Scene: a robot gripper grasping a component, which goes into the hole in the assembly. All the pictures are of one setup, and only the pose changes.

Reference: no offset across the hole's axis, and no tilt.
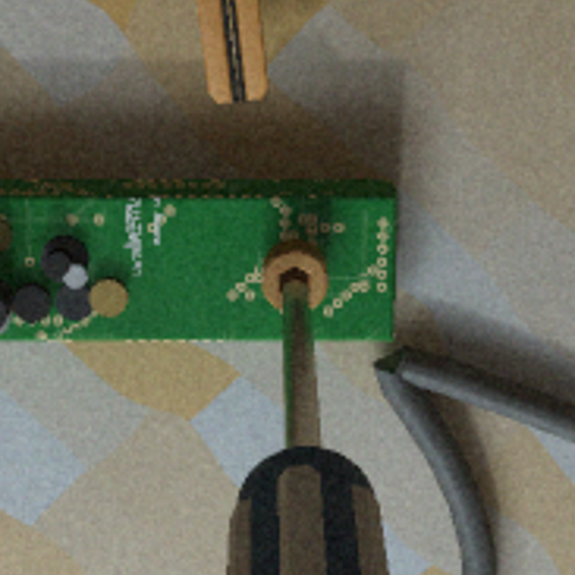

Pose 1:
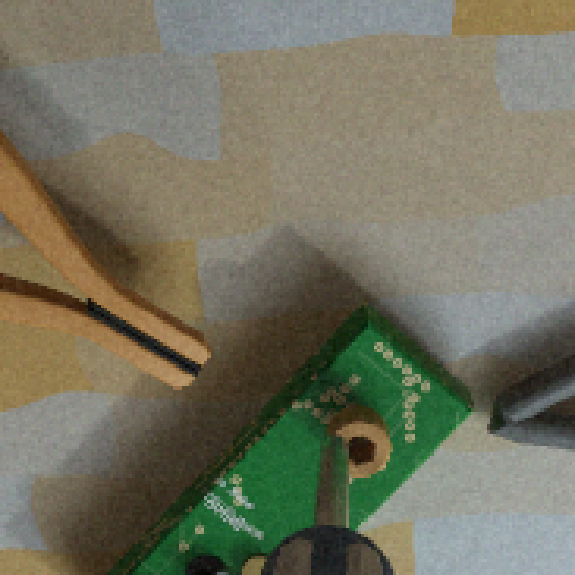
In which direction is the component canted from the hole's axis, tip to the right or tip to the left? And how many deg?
right, 2°

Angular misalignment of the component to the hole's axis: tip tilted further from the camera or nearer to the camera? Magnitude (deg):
further, 11°

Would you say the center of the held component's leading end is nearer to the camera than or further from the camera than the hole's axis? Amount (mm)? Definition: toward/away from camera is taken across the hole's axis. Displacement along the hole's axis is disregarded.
nearer, 6.8 mm
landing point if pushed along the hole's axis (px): [331, 413]
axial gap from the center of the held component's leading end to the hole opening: 13.6 mm

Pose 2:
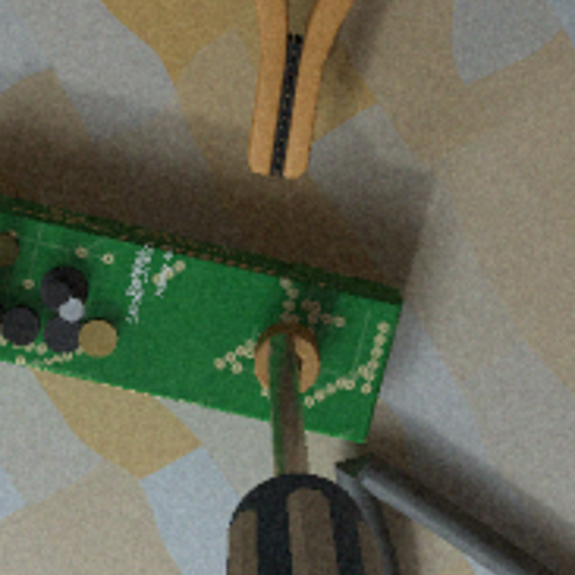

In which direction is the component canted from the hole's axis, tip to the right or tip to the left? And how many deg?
0°

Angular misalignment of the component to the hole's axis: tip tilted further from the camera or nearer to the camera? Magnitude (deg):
0°

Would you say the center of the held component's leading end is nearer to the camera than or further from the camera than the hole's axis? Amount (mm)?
nearer, 3.4 mm
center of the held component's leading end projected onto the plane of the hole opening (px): [280, 343]
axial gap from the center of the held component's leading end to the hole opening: 1.1 mm
